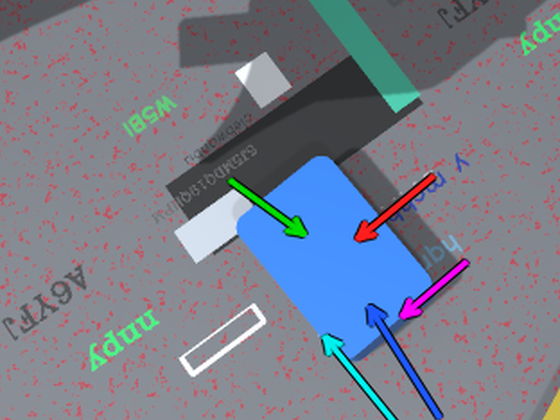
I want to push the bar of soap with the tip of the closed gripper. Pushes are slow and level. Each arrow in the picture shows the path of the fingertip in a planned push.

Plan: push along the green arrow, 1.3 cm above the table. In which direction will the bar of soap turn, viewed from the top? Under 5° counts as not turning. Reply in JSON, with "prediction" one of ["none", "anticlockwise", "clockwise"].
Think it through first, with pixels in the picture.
The push goes from (231, 181) to (303, 233).
In the picture, it goes mostly right.
The center of mass is at (338, 258).
The push's line passes through the center of mass.
Pushing right, through the center of mass, slides it with almost no turn.
Answer: {"prediction": "none"}
